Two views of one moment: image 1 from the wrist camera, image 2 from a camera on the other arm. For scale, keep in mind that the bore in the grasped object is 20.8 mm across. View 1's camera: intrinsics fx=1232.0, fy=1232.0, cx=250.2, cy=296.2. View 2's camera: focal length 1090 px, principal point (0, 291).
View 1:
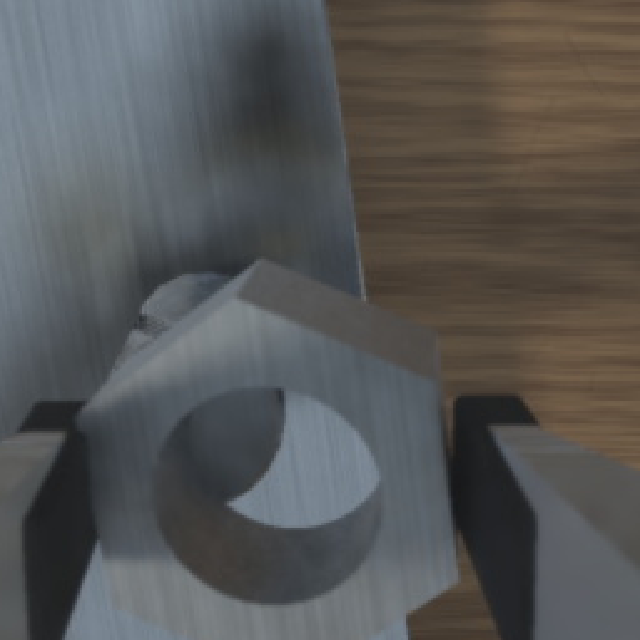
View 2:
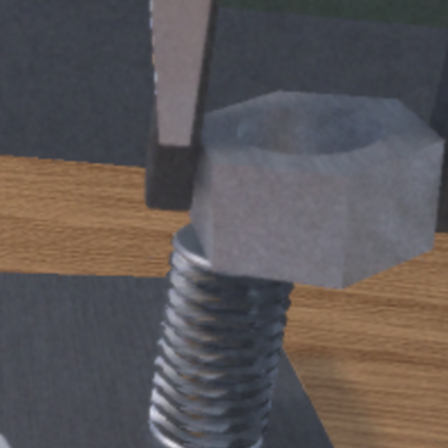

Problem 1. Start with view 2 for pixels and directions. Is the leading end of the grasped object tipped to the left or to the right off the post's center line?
Right
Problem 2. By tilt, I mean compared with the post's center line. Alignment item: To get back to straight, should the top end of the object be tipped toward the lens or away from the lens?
The top end should be tipped 3° away from the lens.
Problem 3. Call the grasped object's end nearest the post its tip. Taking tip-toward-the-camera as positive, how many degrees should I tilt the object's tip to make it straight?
3 degrees
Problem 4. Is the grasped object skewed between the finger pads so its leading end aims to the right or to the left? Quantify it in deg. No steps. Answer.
8° right
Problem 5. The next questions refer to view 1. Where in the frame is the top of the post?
(190, 424)
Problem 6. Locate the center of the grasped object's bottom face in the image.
(288, 433)
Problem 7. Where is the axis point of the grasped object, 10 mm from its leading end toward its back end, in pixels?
(276, 469)
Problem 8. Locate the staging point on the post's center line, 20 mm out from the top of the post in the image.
(176, 493)
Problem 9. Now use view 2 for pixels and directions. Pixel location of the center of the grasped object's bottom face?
(305, 234)
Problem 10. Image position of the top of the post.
(235, 242)
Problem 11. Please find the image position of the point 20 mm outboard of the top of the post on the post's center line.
(255, 118)
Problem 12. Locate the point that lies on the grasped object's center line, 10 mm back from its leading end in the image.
(307, 173)
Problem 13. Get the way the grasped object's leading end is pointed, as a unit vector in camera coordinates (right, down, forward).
[0.09, 0.88, 0.47]
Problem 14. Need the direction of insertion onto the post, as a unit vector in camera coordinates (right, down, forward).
[-0.05, 0.89, 0.45]
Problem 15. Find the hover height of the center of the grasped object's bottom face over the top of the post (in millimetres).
2
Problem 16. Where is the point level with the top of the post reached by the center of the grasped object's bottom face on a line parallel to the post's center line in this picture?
(302, 248)
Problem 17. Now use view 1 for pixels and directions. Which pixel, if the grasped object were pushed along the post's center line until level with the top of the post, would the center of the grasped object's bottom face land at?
(288, 426)
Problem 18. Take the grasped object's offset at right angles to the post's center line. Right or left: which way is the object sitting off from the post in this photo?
right
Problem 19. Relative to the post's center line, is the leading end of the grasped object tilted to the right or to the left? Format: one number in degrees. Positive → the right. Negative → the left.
8
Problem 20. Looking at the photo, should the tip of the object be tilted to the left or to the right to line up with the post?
To the left.
